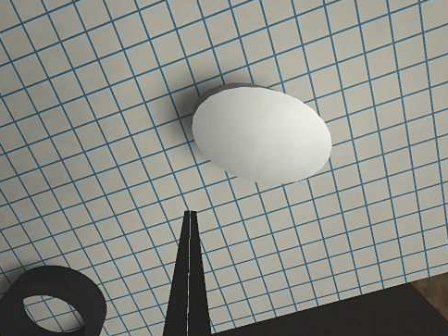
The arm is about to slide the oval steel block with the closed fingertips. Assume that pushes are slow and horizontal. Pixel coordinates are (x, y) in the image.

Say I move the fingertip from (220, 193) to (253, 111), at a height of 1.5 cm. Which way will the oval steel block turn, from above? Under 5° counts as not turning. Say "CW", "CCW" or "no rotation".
CW
